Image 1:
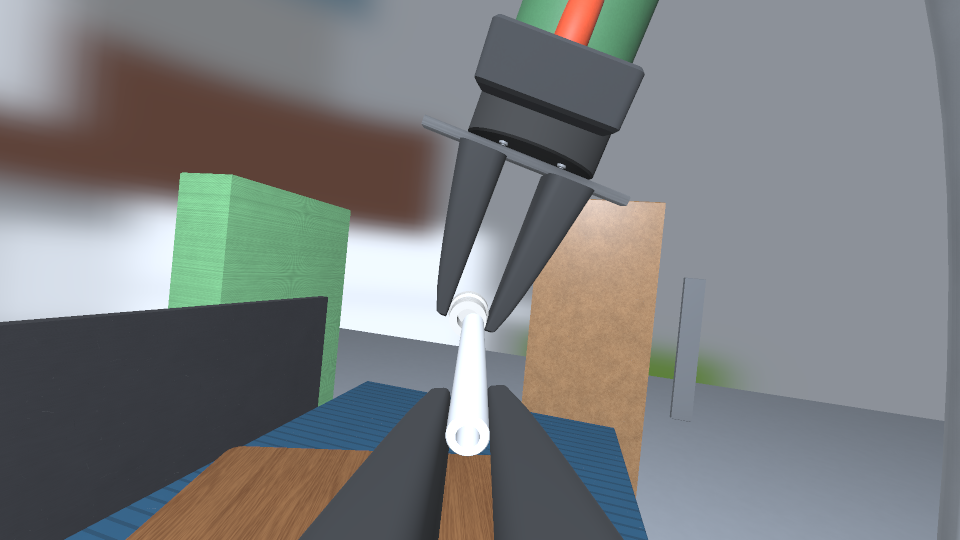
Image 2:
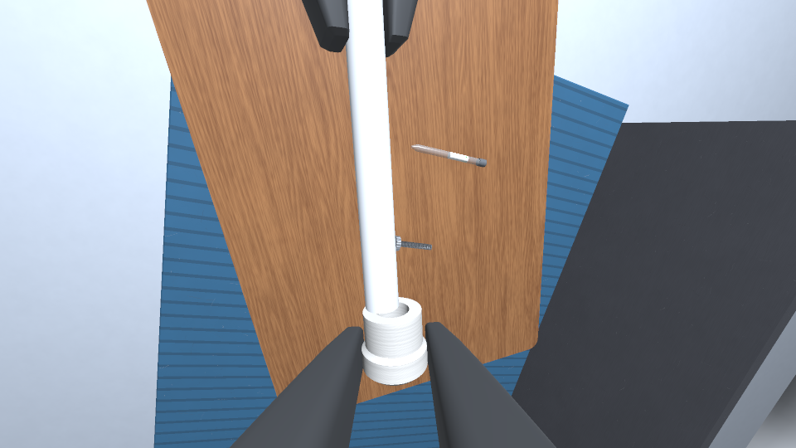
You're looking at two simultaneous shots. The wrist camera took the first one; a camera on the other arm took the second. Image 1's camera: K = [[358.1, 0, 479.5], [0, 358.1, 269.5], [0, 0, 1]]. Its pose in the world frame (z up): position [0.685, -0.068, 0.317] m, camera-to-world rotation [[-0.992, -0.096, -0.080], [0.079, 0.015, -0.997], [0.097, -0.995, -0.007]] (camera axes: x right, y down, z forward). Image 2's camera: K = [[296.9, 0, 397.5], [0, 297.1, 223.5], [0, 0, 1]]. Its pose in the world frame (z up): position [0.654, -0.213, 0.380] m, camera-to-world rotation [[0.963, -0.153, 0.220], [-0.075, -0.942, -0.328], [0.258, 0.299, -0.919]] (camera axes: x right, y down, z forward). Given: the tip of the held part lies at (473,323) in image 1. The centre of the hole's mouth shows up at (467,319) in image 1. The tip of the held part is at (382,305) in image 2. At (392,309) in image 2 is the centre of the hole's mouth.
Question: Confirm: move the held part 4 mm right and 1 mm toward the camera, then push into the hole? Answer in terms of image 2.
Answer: Yes. It's already straight, so go ahead.
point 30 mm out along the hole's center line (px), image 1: (465,336)
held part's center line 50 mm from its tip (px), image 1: (471,356)
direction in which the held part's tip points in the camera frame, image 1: [0.00, -0.14, 0.99]
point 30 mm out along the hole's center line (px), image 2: (387,231)
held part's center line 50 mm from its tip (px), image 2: (373,172)
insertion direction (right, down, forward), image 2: [0.05, 0.98, 0.18]
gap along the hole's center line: 1 mm
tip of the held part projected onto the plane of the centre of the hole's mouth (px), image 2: (382,308)
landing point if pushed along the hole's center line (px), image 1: (473,323)
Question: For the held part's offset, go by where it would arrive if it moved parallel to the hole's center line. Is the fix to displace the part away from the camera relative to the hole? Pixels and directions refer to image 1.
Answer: No
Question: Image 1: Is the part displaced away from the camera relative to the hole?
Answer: Yes
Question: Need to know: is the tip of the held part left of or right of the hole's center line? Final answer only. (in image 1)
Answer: right
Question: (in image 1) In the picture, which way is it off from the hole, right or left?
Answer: right
